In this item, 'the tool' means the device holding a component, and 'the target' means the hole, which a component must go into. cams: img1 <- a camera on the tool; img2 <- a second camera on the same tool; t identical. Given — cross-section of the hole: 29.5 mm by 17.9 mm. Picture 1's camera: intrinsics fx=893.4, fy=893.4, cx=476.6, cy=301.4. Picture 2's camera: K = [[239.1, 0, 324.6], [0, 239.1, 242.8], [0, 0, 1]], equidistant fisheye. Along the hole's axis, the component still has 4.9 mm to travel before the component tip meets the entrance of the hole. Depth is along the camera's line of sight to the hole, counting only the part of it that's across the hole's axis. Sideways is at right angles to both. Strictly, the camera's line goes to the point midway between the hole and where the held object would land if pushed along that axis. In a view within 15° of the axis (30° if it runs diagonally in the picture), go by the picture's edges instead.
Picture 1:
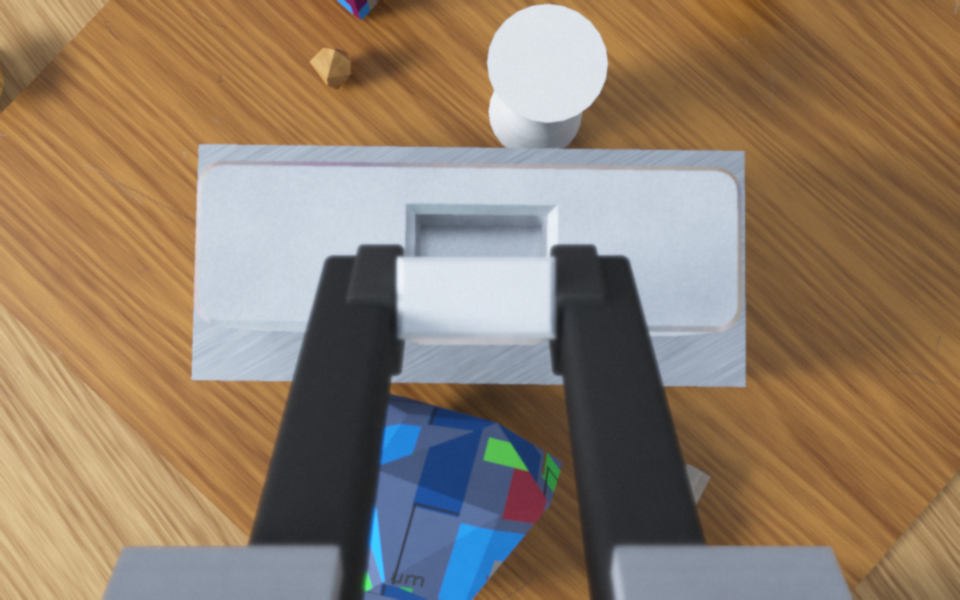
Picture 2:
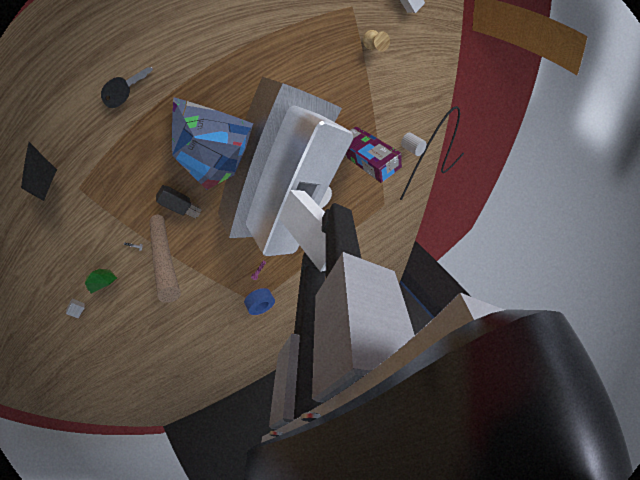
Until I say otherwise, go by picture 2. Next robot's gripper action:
Shift the component 7.6 mm right and 11.6 mm away from the camera. Then slide it straight in.

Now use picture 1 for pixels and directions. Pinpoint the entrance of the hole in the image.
(481, 253)

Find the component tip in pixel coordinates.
(479, 315)

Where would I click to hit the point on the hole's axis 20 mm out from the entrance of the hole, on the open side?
(481, 242)

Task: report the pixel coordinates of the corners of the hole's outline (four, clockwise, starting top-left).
(414, 212), (548, 214), (547, 294), (413, 293)

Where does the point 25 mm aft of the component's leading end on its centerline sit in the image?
(478, 308)

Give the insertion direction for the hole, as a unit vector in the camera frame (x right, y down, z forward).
[0.00, 0.06, 1.00]

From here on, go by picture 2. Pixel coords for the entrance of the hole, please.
(302, 201)

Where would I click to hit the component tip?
(290, 204)

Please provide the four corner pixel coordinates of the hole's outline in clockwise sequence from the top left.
(300, 184), (318, 186), (303, 217), (286, 217)

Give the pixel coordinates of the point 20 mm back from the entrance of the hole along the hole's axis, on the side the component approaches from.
(316, 216)

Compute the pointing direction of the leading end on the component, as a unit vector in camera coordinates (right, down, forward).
[-0.56, -0.65, 0.51]

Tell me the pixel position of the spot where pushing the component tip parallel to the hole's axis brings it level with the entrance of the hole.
(287, 200)

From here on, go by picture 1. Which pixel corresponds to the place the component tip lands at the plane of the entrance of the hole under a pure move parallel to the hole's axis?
(478, 316)
